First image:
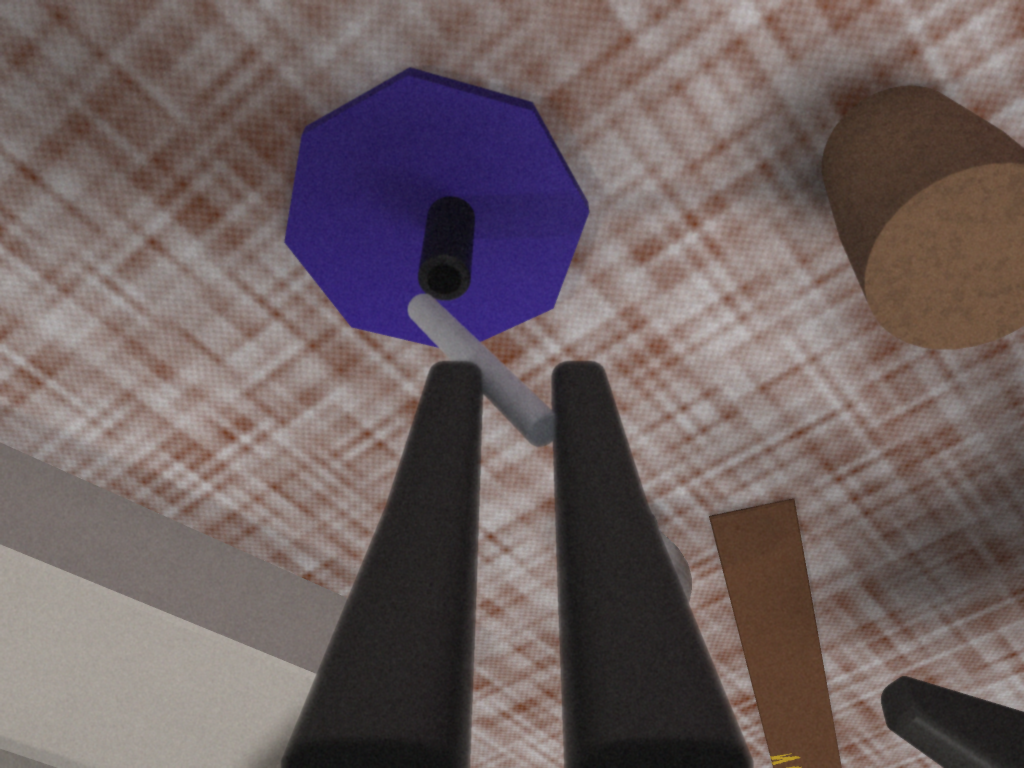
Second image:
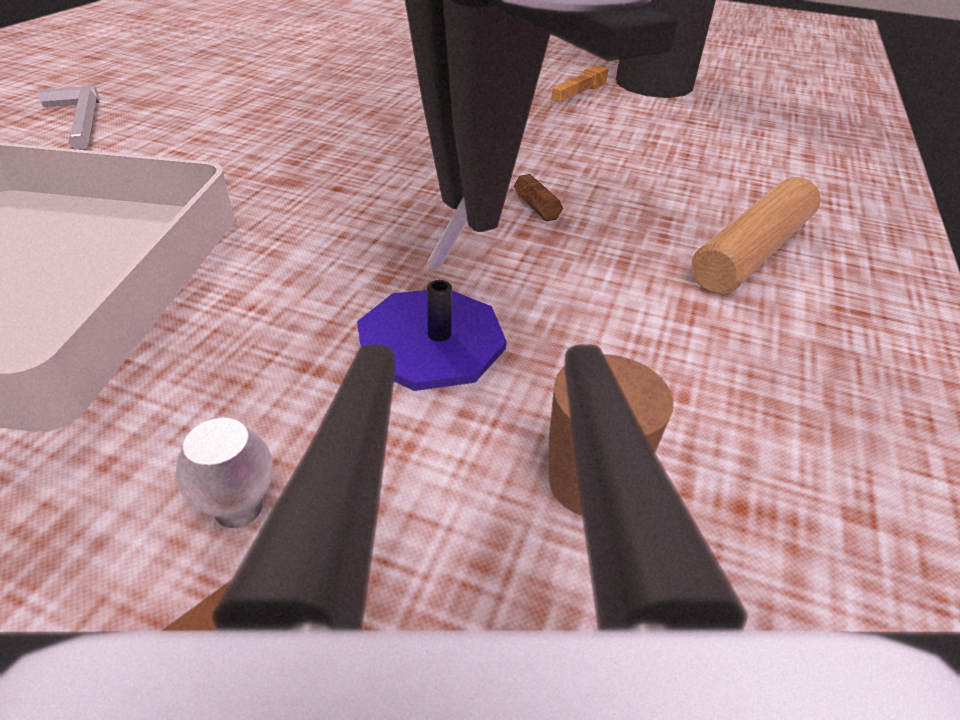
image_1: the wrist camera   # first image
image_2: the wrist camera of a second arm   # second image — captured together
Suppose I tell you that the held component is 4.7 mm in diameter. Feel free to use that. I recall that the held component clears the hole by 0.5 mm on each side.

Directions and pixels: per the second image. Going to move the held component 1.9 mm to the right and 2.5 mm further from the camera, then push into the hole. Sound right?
Not yet. That move goes the wrong way. Tilt the held component's tail end 19 deg to the left and 20 deg further from the camera, pivoting on its tip. Move the held component 1.9 mm to the right and 2.5 mm nearer to the camera. Then guide it straight in.
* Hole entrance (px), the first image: (444, 279)
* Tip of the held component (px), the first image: (421, 307)
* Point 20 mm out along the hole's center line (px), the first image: (435, 351)
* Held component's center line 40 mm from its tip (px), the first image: (538, 424)
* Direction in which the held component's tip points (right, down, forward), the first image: [-0.44, -0.42, 0.79]
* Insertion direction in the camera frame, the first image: [0.00, -0.61, 0.79]
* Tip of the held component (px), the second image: (433, 263)
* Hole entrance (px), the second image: (439, 286)
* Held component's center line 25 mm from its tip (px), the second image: (460, 217)
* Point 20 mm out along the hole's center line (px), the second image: (439, 234)
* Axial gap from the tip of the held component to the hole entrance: 7.3 mm
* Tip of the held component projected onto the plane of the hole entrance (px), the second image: (433, 281)
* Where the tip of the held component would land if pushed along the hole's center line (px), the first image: (425, 282)
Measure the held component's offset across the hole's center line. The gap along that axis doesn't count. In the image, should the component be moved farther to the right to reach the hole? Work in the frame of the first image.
Yes
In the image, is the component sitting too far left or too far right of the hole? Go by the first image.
Left
